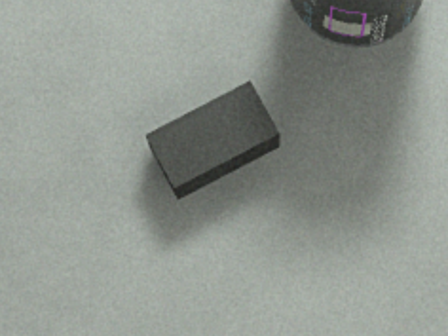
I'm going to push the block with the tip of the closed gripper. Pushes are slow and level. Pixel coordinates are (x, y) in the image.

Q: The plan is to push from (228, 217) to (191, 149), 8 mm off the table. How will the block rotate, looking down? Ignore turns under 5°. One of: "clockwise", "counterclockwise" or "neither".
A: clockwise
